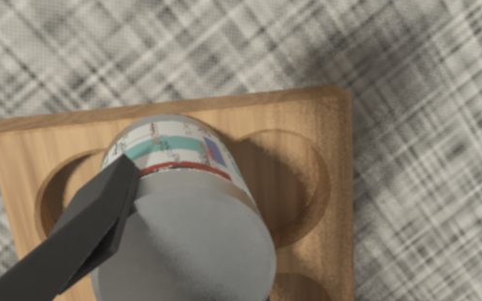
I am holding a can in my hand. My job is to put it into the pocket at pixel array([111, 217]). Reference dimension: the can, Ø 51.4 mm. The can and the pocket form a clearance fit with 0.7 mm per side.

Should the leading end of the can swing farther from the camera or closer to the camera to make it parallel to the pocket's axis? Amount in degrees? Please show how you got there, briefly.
If it were straight, the can would be seen about 19° from end-on
It's seen about 20° from end-on
Its tail end leans 20 - 19 = 1° farther from the camera, so its leading end points closer to the camera
Answer: 1° farther
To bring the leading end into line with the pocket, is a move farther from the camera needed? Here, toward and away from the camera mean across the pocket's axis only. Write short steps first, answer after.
Leading end at (168, 177), pocket at (111, 217)
Gap along the axis ≈ 1.5 mm
Pushed straight in, it lands at (168, 176)
Its miss has a component of 39.4 px closer to the camera
Scale that way ≈ 2.37 px/mm
Offset = 39.4 / 2.37 = 16.6 mm
Answer: yes
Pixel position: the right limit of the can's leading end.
(228, 175)
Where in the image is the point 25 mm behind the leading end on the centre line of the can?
(173, 201)
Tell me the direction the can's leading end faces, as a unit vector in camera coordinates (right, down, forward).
[-0.25, -0.42, 0.87]
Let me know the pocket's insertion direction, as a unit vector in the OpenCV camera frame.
[-0.25, -0.41, 0.88]
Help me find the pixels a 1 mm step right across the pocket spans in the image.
2.6
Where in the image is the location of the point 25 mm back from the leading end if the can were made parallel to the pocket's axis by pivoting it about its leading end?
(172, 200)
